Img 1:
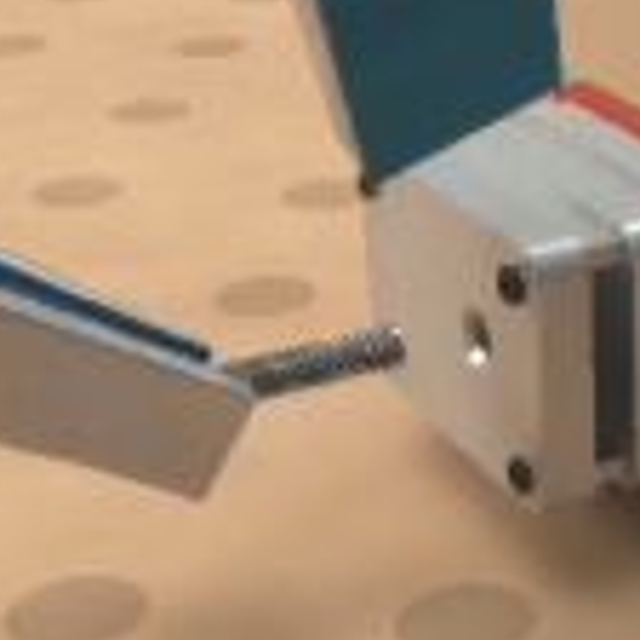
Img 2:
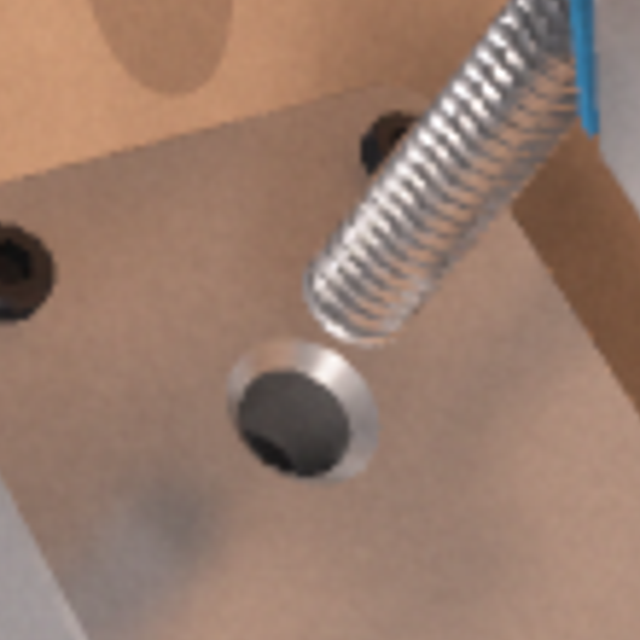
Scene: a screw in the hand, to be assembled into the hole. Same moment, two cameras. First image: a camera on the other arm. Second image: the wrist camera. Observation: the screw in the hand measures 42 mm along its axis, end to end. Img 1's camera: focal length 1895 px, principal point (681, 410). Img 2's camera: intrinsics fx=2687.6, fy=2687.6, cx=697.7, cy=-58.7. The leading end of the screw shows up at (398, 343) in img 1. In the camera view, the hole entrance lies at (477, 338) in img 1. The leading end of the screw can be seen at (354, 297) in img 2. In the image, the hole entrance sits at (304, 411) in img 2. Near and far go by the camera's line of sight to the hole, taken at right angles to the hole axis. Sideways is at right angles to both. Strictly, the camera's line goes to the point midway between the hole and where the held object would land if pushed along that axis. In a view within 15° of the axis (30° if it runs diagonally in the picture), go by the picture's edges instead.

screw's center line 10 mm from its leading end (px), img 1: (326, 361)
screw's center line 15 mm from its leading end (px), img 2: (492, 125)
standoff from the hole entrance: 11.5 mm
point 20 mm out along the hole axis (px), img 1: (337, 374)
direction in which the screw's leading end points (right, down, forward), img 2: [-0.50, 0.61, 0.62]
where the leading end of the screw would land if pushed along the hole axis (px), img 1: (478, 323)
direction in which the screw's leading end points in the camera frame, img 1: [0.85, -0.24, 0.47]

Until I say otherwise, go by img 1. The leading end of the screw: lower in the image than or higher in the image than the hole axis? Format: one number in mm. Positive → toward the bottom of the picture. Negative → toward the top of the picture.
-1.9
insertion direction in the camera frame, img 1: [0.85, -0.24, 0.47]
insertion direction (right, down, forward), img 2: [-0.50, 0.61, 0.62]

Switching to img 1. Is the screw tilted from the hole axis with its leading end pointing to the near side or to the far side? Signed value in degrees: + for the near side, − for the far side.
0

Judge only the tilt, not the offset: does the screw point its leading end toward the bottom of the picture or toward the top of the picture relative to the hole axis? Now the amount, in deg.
0°
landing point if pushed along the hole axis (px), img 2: (261, 414)

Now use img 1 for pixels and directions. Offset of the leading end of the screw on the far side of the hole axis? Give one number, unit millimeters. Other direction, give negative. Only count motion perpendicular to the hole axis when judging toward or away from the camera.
-1.7
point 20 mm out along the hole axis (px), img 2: (475, 202)
